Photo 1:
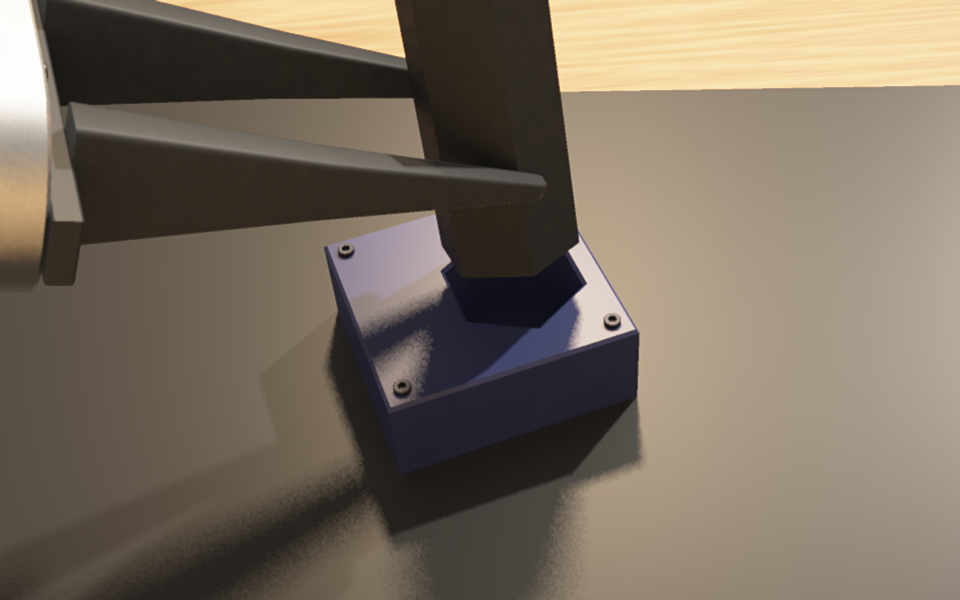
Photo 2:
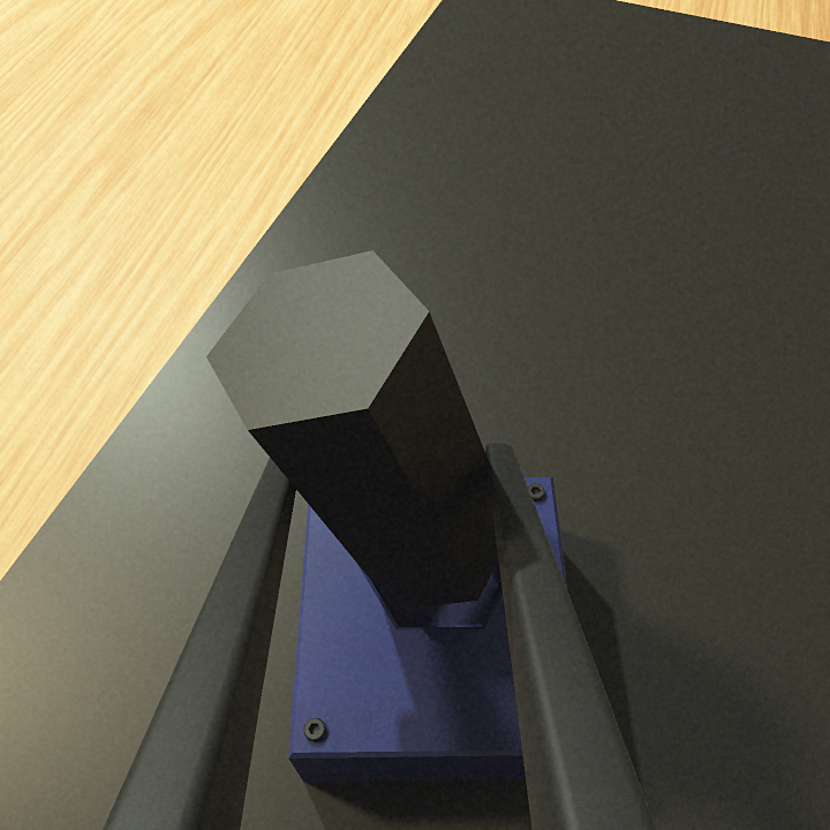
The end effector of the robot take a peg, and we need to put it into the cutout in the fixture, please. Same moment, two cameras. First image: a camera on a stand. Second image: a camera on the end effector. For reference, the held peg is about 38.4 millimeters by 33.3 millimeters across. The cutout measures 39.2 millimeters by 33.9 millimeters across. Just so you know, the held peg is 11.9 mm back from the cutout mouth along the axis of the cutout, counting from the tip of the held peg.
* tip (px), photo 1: [509, 244]
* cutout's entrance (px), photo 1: [513, 277]
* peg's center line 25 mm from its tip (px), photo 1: [496, 161]
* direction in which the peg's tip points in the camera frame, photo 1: [0.15, 0.84, 0.53]
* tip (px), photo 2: [434, 538]
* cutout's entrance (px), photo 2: [438, 559]
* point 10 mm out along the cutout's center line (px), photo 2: [439, 541]
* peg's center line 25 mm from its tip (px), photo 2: [404, 487]
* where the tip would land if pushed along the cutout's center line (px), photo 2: [434, 559]
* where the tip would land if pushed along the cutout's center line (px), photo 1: [511, 274]
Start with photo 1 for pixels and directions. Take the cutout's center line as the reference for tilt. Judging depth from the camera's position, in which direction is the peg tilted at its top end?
Away from the camera's position
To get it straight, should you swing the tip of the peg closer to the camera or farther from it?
farther
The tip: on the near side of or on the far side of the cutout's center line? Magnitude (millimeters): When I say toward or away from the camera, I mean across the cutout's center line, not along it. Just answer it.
1.1 mm to the far side
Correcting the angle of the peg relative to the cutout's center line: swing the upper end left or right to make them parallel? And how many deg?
4° right
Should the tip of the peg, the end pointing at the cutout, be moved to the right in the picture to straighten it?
No
